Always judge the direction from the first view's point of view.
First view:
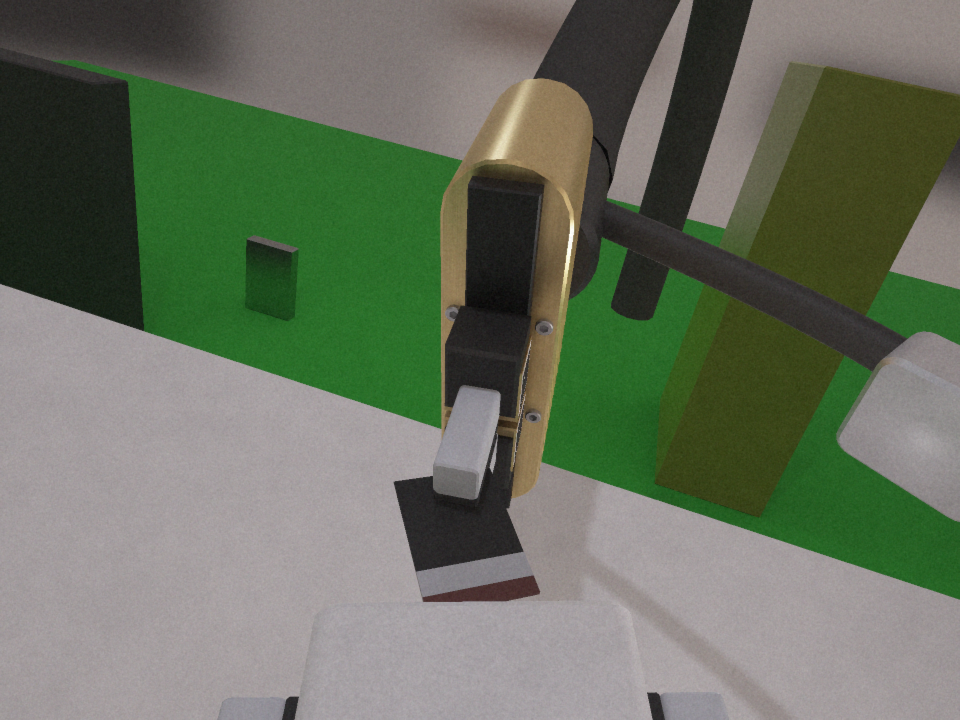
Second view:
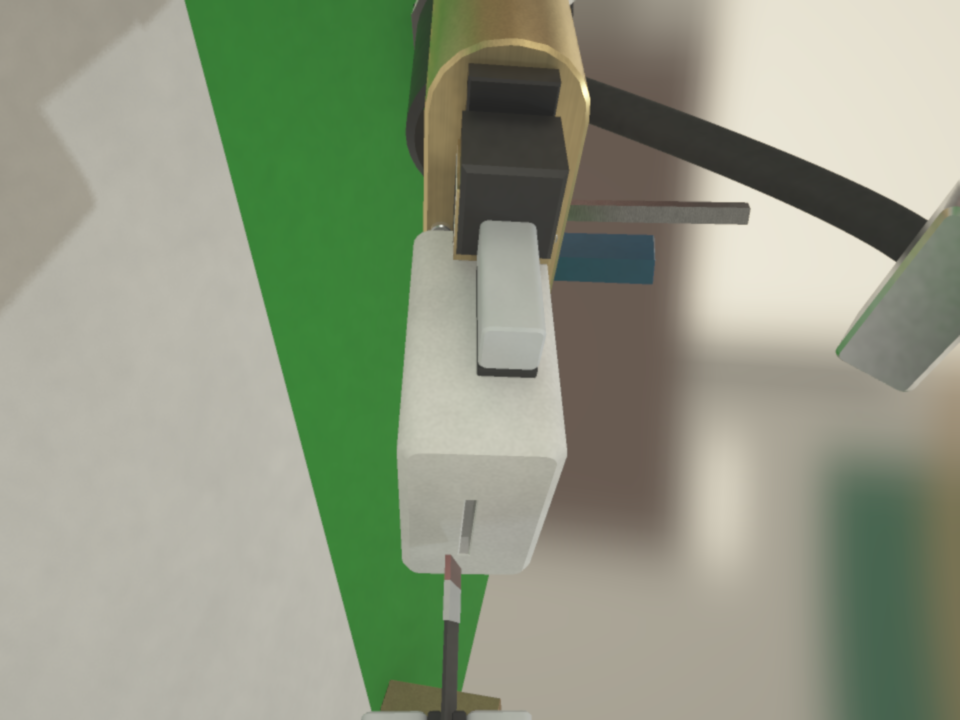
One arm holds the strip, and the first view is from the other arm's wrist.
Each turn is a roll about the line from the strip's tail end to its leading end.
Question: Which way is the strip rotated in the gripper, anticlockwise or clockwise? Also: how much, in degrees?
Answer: clockwise, 5°
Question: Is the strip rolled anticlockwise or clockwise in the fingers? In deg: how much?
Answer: clockwise, 5°
